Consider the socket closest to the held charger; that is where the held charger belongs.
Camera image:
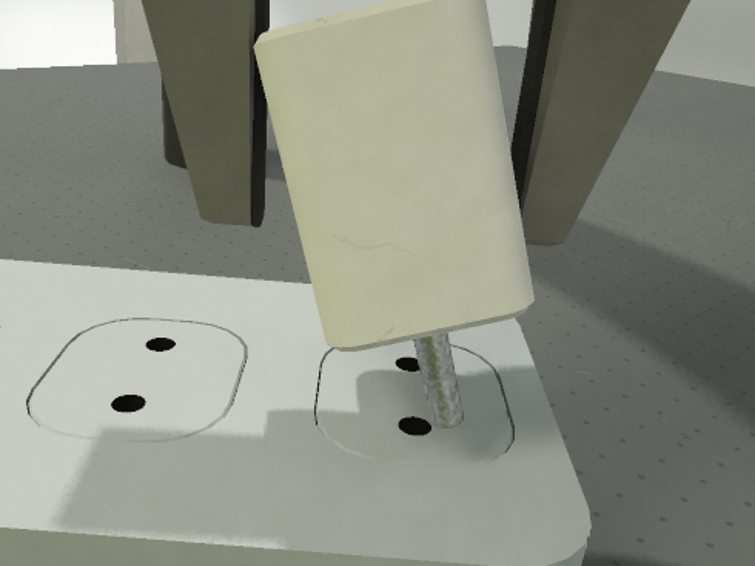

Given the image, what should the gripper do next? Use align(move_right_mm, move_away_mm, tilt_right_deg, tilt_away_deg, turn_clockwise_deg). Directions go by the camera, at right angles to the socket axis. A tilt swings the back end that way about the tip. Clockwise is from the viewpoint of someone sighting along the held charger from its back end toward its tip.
align(-4.5, 9.6, 18, -7, 2)

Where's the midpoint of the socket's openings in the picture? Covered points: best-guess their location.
(412,393)

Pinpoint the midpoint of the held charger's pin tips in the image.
(441,396)

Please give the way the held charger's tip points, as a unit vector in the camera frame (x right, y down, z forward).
[0.22, 0.94, 0.28]

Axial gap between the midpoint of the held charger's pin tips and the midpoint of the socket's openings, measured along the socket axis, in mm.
6 mm

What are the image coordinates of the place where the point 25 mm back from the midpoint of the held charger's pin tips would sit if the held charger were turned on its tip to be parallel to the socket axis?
(464,235)

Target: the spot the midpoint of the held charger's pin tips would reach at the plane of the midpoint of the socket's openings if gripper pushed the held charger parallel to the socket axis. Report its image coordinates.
(436,430)

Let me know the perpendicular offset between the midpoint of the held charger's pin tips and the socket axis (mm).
11
